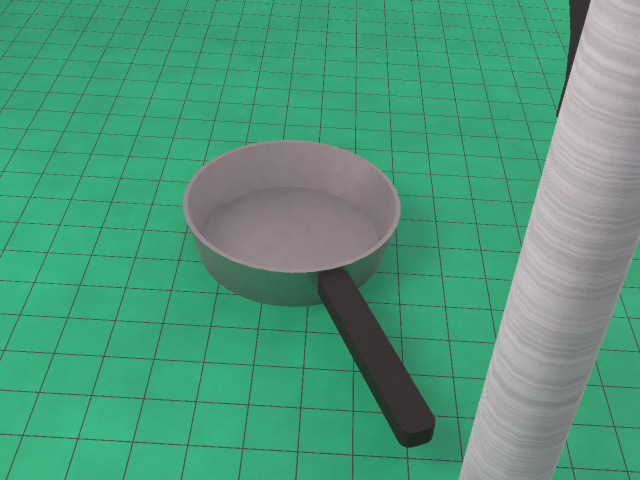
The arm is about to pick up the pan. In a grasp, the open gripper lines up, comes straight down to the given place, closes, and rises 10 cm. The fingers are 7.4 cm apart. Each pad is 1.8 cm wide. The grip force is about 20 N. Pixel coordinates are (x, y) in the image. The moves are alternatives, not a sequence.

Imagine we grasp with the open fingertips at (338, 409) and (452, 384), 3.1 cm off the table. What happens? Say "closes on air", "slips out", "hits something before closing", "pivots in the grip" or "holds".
pivots in the grip

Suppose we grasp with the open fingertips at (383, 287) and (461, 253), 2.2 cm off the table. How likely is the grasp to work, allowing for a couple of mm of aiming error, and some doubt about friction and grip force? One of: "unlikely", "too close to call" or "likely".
unlikely
